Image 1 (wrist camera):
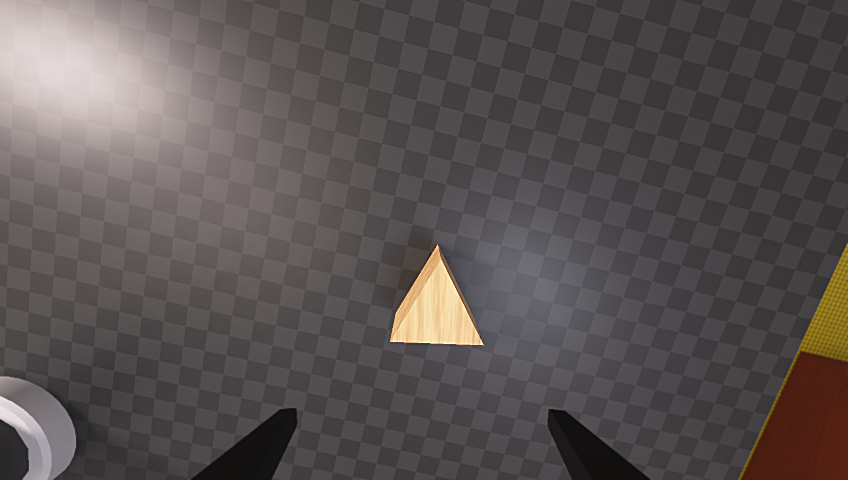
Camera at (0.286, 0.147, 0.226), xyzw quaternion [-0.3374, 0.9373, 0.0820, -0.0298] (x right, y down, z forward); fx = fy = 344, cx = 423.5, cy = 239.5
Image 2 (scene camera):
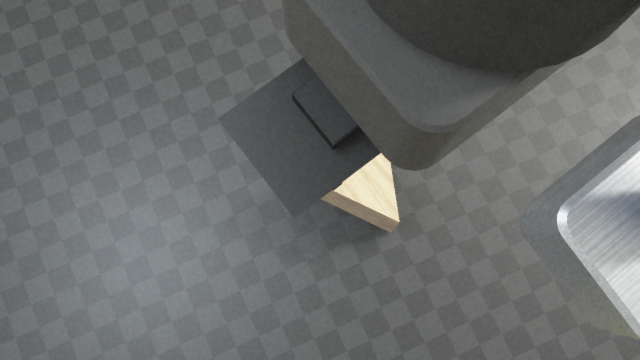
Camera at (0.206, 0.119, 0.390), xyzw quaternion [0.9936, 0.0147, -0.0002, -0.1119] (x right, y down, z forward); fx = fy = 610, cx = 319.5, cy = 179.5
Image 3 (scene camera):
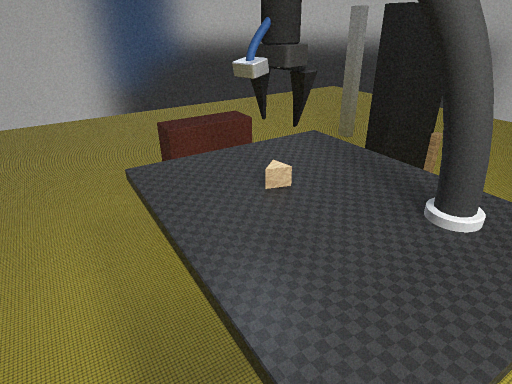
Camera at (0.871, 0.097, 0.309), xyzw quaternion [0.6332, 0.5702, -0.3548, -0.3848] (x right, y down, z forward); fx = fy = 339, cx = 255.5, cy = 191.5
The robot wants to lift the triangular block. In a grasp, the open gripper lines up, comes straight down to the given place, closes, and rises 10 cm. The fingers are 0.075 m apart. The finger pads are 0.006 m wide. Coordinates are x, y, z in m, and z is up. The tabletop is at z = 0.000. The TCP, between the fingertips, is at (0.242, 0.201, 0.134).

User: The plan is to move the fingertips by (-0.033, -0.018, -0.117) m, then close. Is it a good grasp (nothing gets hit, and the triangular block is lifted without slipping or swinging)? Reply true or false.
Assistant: false

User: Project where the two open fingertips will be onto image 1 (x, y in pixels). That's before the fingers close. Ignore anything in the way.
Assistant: (421, 301) and (539, 301)
